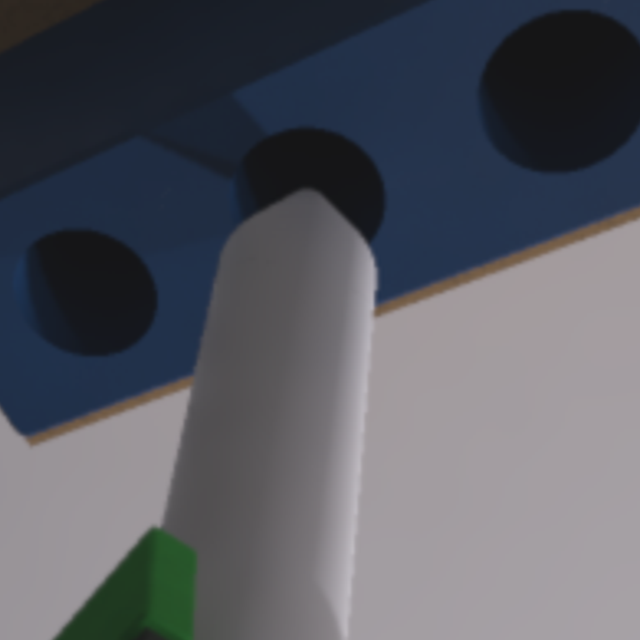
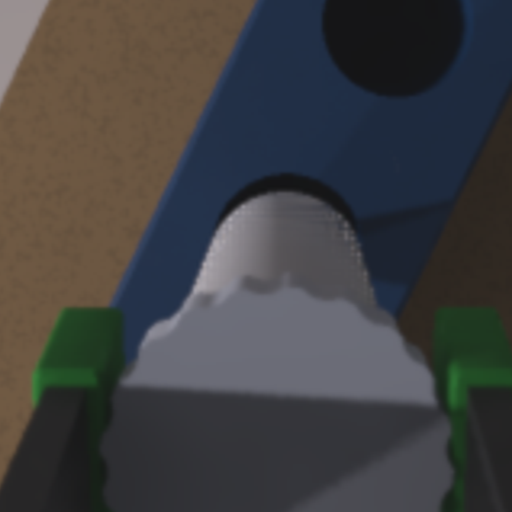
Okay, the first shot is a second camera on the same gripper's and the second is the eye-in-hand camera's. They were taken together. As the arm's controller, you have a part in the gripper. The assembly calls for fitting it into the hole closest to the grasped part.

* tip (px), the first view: (307, 206)
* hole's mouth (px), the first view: (306, 202)
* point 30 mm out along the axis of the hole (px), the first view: (291, 302)
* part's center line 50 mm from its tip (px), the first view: (280, 385)
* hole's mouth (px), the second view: (287, 247)
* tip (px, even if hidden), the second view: (286, 248)
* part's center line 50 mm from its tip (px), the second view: (283, 301)
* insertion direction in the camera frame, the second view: [0.00, -0.08, 1.00]
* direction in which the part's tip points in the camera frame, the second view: [0.00, -0.08, 1.00]
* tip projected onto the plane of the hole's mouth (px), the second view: (286, 247)
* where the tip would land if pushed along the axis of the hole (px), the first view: (307, 202)
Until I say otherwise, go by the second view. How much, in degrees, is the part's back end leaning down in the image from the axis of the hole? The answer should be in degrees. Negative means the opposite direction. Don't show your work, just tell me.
0
